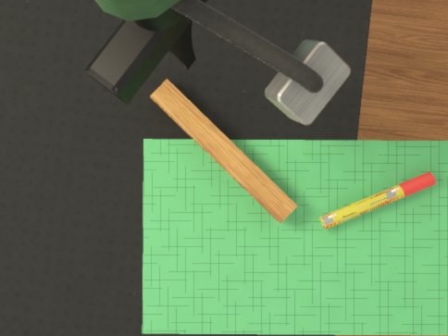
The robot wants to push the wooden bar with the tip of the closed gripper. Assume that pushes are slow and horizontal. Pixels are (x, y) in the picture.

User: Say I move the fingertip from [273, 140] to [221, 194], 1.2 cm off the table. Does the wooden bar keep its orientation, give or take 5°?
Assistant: No.
